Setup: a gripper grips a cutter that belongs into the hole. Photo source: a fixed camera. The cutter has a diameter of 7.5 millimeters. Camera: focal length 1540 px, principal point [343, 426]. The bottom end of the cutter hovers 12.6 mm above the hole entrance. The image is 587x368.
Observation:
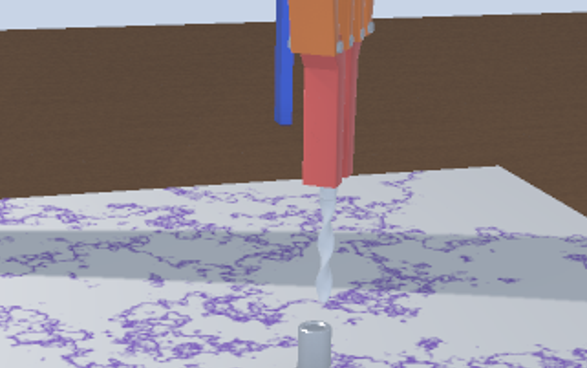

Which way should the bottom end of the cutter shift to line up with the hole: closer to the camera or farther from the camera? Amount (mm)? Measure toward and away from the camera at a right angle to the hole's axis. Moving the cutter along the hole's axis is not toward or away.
Unclear from this view: somewhere between 2.0 mm closer and 8.0 mm farther. I'd look again from closer, or from another side.
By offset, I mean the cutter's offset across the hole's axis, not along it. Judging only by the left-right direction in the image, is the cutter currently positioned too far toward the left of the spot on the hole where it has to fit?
No
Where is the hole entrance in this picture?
[315, 326]
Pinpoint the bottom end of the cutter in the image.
[323, 300]
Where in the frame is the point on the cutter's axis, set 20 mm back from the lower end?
[325, 256]
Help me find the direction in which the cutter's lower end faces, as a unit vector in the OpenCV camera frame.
[-0.05, 0.91, 0.41]
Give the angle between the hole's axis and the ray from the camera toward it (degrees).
69
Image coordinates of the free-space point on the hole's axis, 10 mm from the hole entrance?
[315, 304]
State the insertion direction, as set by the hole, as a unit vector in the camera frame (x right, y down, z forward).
[-0.03, 0.91, 0.41]
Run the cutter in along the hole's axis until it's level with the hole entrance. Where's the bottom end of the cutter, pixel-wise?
[322, 327]
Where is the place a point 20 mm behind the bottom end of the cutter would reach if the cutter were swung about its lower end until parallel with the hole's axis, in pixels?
[324, 256]
